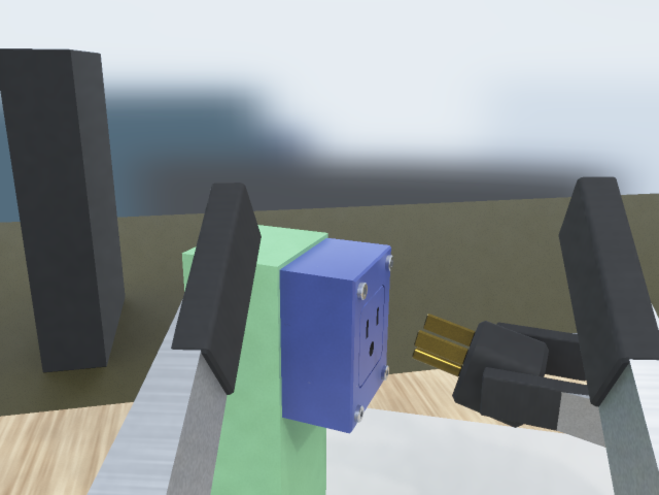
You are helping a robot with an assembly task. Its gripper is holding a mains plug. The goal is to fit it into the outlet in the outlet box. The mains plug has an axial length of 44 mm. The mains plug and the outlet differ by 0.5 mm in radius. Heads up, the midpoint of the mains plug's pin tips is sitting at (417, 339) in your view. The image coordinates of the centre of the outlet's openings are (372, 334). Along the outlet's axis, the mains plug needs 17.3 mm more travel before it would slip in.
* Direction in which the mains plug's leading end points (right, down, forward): [-0.90, -0.33, 0.28]
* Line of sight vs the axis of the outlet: 75°
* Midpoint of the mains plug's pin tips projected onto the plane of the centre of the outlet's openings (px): (373, 332)
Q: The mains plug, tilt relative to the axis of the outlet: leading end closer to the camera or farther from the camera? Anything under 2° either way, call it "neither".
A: Closer
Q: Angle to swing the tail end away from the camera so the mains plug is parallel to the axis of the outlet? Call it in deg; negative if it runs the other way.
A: -6
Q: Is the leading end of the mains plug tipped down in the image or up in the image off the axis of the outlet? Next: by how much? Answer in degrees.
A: Up, 12°
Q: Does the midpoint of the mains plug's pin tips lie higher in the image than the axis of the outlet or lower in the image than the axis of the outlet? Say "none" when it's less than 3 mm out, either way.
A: none
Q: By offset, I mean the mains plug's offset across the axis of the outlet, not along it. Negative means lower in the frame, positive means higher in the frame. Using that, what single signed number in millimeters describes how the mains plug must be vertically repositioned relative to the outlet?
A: -1 mm
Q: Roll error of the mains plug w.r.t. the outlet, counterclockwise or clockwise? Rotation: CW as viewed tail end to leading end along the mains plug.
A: Counterclockwise
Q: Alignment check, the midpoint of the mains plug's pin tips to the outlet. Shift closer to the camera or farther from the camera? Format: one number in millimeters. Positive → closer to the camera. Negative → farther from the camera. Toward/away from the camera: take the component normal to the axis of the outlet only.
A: 2
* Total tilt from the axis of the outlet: 13°
